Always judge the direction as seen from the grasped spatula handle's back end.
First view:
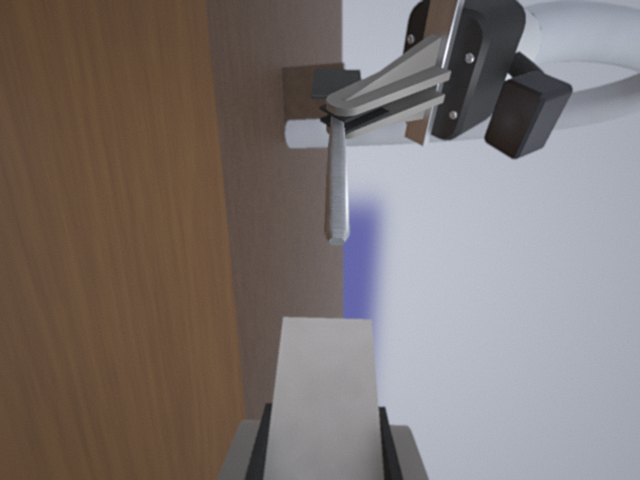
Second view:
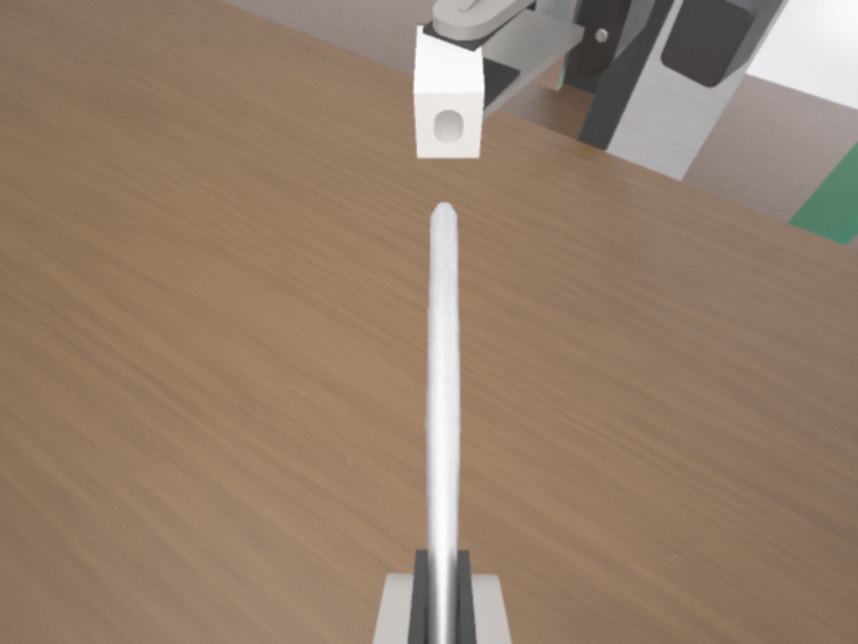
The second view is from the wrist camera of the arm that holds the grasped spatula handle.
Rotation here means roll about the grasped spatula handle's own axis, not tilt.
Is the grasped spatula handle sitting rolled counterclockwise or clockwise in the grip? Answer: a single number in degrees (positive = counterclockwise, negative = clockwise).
0
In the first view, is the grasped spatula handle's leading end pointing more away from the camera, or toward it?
Toward
